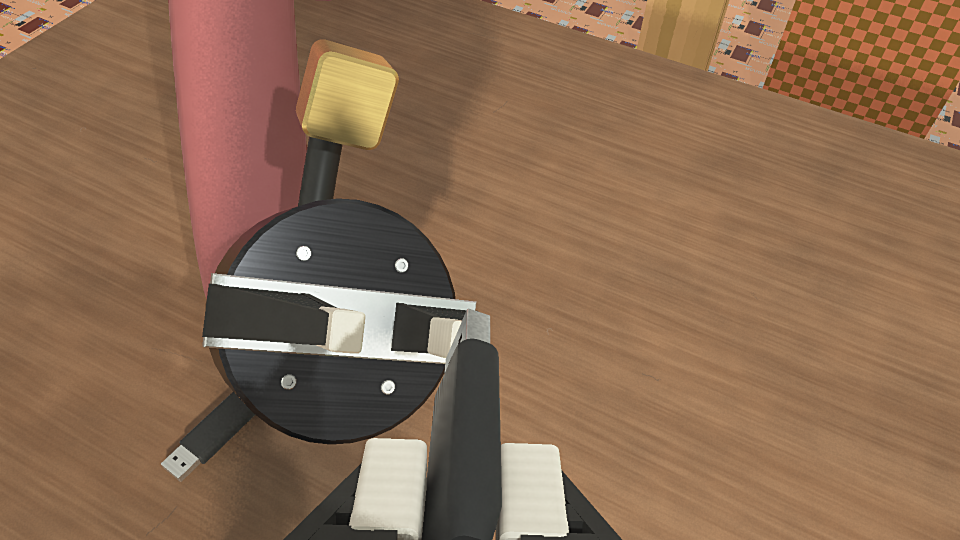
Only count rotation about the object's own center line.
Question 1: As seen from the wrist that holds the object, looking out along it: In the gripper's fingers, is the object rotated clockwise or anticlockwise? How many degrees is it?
18° clockwise
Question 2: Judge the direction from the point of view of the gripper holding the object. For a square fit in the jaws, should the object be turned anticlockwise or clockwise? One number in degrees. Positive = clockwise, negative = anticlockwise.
-18
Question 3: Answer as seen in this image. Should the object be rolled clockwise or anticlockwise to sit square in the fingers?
Anticlockwise
